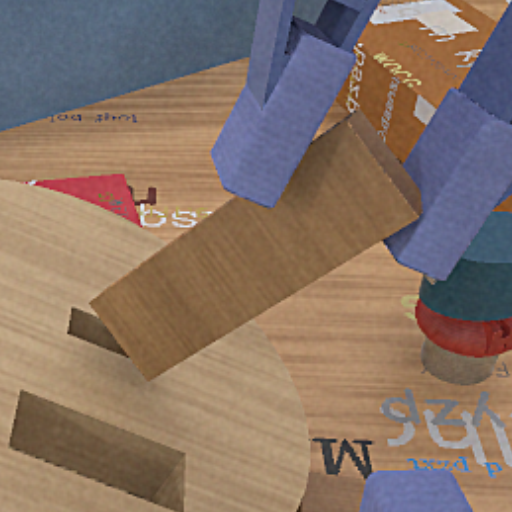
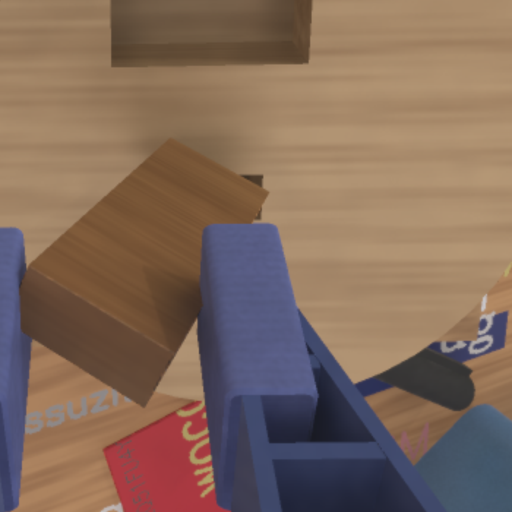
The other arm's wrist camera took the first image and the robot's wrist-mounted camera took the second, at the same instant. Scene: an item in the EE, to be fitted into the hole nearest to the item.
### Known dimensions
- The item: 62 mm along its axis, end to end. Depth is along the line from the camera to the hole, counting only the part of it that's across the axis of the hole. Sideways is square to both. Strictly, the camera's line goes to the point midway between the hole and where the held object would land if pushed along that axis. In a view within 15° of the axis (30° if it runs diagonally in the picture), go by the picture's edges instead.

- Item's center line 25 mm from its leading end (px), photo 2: (170, 231)
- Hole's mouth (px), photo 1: (114, 337)
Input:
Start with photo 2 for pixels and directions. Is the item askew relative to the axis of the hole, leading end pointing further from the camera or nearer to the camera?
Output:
Further
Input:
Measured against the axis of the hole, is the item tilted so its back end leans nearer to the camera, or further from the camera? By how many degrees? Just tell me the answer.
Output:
11° nearer
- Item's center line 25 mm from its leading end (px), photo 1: (220, 272)
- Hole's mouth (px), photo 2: (207, 198)
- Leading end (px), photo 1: (126, 334)
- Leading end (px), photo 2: (209, 184)
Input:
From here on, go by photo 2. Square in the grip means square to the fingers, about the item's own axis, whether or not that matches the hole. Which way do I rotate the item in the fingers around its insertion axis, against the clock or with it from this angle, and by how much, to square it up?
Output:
Against the clock, 26°
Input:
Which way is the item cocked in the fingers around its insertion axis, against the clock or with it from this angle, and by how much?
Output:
With the clock, 26°
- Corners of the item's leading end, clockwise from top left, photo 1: (87, 303), (106, 287), (164, 364), (147, 382)
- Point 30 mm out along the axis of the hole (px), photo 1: (179, 229)
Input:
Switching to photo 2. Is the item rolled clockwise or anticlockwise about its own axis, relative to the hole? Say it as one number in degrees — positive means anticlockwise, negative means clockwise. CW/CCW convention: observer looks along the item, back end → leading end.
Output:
-24
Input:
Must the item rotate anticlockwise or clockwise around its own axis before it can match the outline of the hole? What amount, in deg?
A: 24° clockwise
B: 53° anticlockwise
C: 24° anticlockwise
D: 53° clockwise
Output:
C
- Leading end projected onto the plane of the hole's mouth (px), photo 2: (205, 170)
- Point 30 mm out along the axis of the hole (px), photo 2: (226, 279)
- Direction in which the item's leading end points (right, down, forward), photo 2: [0.35, -0.24, 0.91]
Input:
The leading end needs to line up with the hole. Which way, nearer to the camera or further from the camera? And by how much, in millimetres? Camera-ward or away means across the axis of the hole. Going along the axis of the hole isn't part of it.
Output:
5.5 mm further
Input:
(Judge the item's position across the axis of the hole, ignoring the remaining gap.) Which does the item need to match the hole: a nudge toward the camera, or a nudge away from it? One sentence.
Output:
It needs a nudge away from the camera.
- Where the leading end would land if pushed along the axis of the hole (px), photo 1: (113, 355)
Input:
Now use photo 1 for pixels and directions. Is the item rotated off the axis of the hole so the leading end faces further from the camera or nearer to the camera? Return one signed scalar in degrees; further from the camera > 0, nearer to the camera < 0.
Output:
1
